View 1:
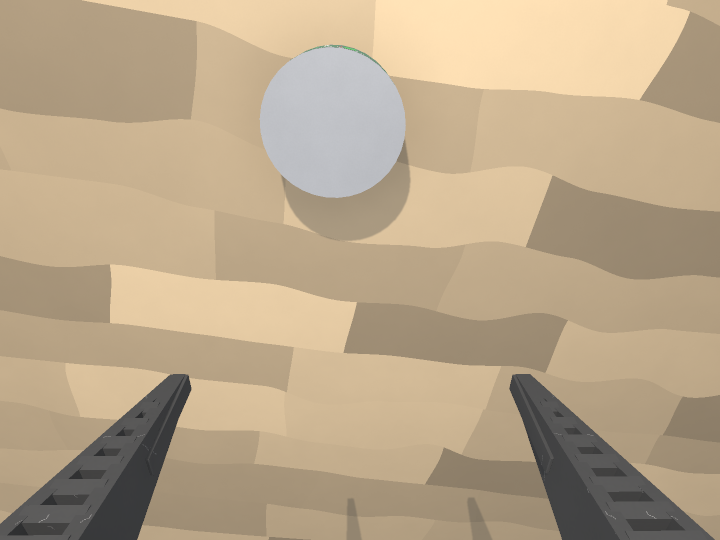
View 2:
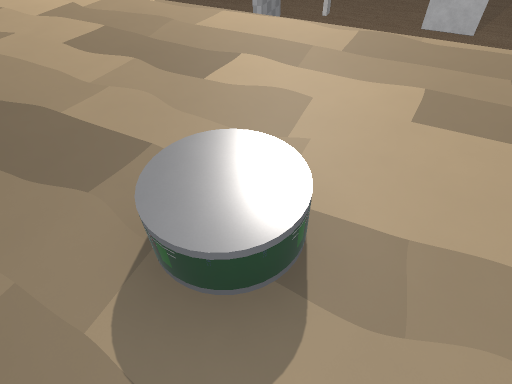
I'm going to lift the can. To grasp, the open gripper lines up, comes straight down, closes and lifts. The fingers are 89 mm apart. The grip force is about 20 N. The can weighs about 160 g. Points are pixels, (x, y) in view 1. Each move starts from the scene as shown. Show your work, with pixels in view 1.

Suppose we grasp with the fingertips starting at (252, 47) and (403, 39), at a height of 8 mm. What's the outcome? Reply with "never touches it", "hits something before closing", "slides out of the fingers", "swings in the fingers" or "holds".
Way in: clear.
The fingers overlap it by 27 mm from their tips.
They meet a corner or a slope.
That's too steep for friction to hold.
Answer: slides out of the fingers

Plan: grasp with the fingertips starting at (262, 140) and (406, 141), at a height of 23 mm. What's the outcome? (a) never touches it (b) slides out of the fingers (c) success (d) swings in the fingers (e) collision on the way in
Way in: clear.
The fingers overlap it by 12 mm from their tips.
Width at the pads: 82 mm
Once gripped, the pads press on it about 10° from head-on.
Weight: about 160 g
Center of mass: (334, 122), 10 mm horizontally from the middle of where it's gripped
The pads can hold that.
Answer: c
